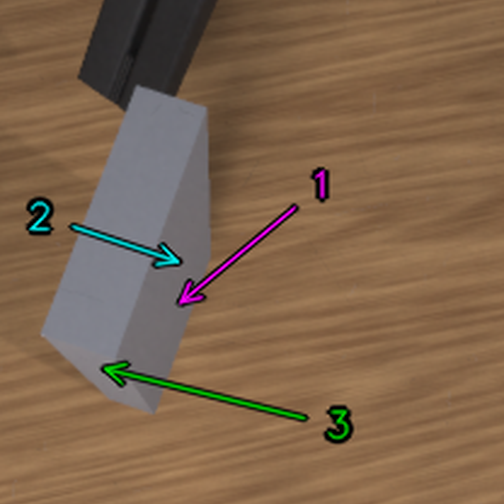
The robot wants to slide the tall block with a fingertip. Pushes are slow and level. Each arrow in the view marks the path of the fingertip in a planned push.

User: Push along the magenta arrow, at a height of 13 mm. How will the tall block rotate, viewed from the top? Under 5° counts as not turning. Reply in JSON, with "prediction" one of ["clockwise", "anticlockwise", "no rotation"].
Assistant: {"prediction": "anticlockwise"}
